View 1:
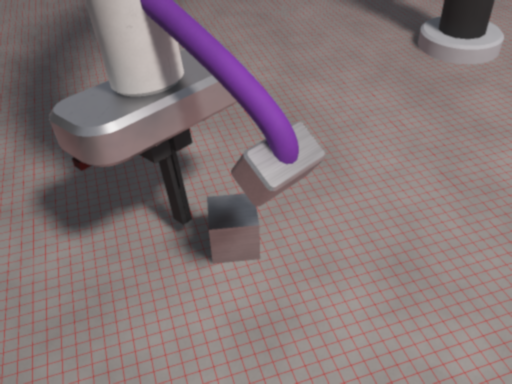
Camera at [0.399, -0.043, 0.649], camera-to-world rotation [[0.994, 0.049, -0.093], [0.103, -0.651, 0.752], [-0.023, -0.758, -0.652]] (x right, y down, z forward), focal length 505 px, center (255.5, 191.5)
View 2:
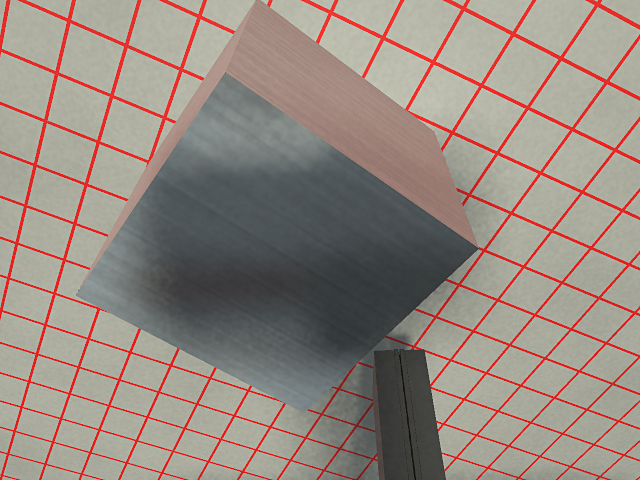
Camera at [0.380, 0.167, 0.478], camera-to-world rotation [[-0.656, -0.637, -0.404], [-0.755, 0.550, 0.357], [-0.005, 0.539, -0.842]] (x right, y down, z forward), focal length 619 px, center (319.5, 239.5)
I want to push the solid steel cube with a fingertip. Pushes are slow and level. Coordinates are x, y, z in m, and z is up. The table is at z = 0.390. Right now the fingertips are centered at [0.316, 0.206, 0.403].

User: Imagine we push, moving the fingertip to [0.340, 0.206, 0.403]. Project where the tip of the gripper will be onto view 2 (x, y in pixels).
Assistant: [302, 280]

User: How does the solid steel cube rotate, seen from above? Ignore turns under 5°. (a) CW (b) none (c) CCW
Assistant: a
